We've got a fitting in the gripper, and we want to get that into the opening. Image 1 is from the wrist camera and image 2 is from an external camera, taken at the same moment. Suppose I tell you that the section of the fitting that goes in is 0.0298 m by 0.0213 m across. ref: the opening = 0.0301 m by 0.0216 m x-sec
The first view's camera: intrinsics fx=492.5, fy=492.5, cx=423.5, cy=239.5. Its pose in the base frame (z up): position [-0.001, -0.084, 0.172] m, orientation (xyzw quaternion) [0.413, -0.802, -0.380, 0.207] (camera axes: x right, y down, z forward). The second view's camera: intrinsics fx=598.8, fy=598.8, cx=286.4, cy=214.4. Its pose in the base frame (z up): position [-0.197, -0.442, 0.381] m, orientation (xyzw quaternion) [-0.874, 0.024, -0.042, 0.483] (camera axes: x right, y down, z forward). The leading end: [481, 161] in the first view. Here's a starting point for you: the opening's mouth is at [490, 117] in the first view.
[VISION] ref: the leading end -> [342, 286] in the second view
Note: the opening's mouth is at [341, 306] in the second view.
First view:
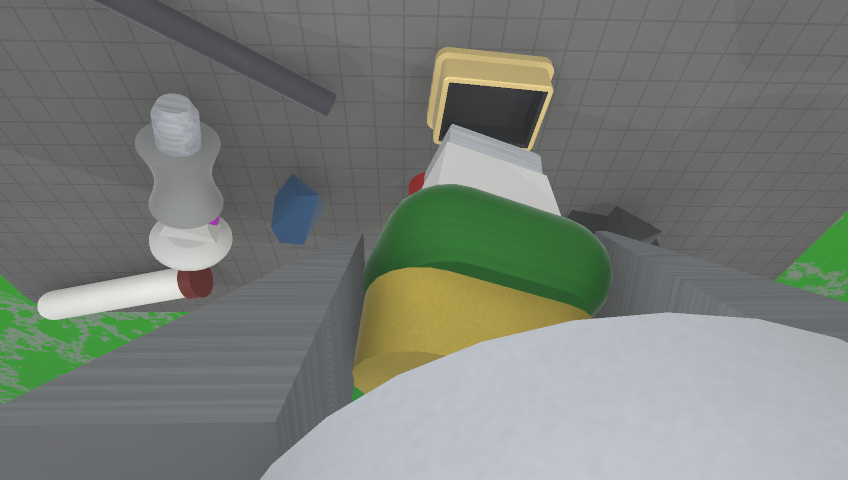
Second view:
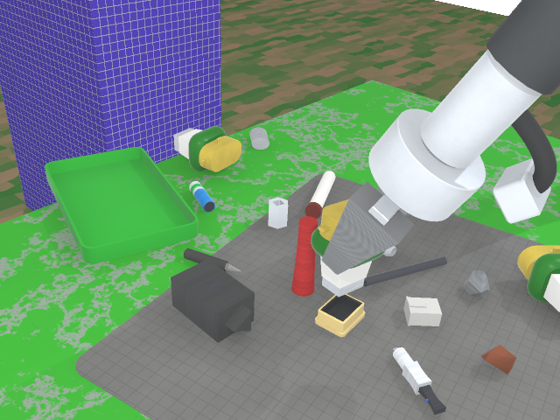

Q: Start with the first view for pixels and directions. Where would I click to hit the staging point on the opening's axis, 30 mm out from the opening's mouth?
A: [501, 181]
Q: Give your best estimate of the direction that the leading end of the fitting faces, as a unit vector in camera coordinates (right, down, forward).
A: [0.07, -0.79, 0.61]
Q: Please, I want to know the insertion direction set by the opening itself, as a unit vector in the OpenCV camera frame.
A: [-0.02, -0.78, 0.63]
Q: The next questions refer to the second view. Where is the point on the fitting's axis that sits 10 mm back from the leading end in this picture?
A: [343, 276]
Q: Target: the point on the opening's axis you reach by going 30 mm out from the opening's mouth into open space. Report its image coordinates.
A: [345, 279]
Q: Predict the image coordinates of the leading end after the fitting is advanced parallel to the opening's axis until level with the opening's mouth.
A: [340, 302]
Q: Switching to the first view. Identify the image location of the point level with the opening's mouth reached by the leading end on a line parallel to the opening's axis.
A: [476, 125]
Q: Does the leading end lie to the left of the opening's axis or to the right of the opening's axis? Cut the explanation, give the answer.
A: Left
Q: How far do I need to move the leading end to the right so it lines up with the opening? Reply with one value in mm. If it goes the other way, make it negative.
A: 5.2
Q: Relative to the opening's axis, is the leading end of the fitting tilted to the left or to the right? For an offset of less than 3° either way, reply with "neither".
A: Right
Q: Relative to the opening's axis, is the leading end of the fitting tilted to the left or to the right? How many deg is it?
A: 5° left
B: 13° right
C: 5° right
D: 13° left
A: C
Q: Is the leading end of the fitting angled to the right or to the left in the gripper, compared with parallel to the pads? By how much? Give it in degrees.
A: 5° right
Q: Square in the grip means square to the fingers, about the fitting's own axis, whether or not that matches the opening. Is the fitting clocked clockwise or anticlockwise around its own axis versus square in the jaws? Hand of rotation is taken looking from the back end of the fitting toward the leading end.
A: Clockwise
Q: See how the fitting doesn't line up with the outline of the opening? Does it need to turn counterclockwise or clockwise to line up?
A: counterclockwise
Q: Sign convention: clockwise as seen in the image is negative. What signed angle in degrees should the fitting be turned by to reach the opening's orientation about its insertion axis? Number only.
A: 14
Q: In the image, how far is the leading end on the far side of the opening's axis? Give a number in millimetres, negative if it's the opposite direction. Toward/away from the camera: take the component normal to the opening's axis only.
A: 2.3
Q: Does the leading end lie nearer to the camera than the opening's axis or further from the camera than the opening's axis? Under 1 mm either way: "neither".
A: Further
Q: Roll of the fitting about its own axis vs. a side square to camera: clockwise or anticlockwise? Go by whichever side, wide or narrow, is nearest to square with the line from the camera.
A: Clockwise
